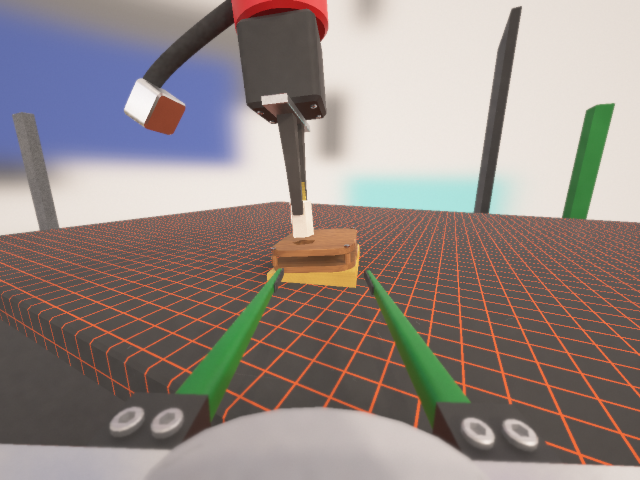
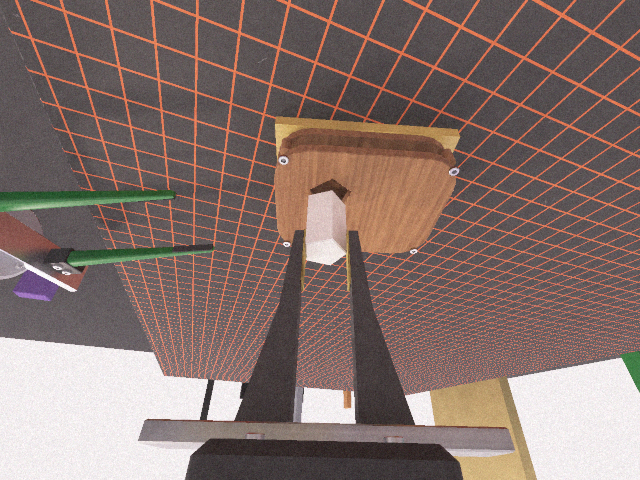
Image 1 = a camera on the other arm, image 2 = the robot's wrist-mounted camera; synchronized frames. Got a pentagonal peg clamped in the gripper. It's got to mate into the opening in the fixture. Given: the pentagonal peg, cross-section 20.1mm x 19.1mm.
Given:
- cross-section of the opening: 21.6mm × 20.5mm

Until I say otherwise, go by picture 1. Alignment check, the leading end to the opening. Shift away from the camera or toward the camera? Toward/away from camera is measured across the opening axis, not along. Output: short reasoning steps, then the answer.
Picture 1: leading end at (302, 236), opening at (304, 242)
Picture 2: leading end at (325, 204), opening at (330, 195)
Let g be the gap along the axis, d the offset away from picture 1's camera, and s the offset to the right in picture 1
s ≈ -0.7 mm
In picture 1 it looks 5.7 mm out along the axis: 0.98 g + 0.22 d = 5.7
In picture 2 it looks -2.8 mm across the axis (right is positive): 0.99 d + 0.17 s = -2.8
Solving: g = 6.4 mm, d = -2.7 mm
=> Away
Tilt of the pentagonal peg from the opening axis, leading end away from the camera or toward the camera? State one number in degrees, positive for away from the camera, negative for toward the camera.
0
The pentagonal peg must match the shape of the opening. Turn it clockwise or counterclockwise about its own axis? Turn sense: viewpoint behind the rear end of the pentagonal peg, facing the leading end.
Counterclockwise
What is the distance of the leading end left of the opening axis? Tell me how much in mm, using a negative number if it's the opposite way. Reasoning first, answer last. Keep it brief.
Leading end at (302, 236), opening at (304, 242)
Gap along the axis ≈ 6.4 mm
Pushed straight in, it lands at (303, 242)
Its miss has a component of 0.7 px left
Scale that way ≈ 1.06 px/mm
Offset = 0.7 / 1.06 = 0.7 mm
=> +0.7
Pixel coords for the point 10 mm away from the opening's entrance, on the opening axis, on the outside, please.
(303, 231)
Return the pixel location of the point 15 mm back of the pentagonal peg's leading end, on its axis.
(301, 220)
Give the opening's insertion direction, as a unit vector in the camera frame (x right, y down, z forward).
[0.08, 0.97, 0.21]
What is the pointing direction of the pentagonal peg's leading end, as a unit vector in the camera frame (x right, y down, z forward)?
[0.08, 0.97, 0.21]
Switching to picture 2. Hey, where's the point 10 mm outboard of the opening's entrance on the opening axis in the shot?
(330, 209)
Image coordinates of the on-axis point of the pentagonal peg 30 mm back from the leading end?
(324, 249)
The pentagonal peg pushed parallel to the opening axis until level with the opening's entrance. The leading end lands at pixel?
(325, 195)
